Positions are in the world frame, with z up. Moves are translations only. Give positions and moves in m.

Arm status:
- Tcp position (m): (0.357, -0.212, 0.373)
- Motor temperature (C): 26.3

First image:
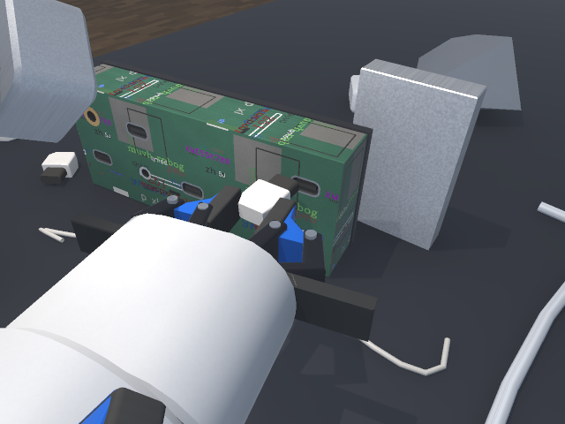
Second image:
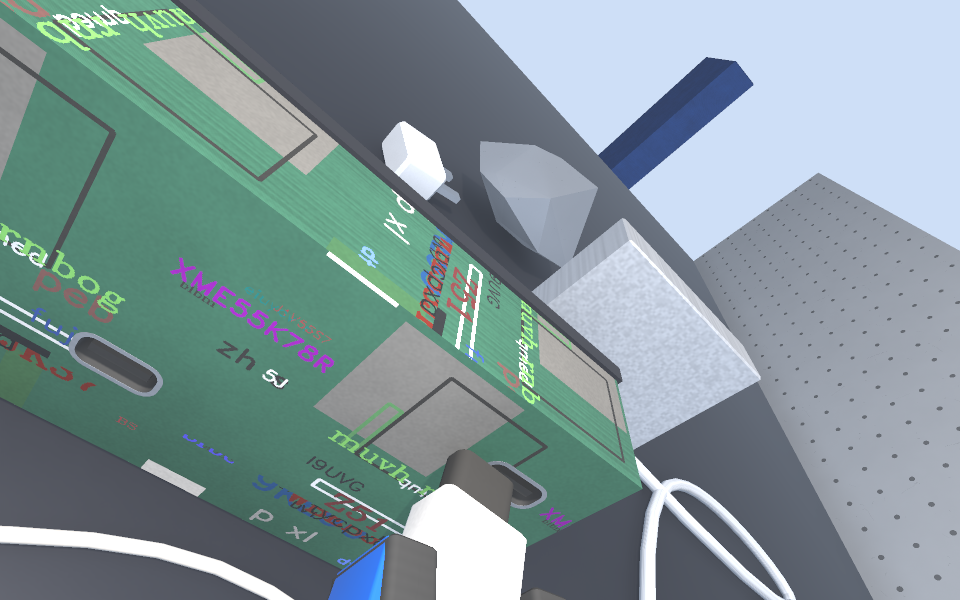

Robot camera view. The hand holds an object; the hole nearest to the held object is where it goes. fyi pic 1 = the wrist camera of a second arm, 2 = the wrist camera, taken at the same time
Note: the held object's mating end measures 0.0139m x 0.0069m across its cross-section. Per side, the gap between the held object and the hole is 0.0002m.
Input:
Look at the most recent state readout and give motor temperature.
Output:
26.3 C
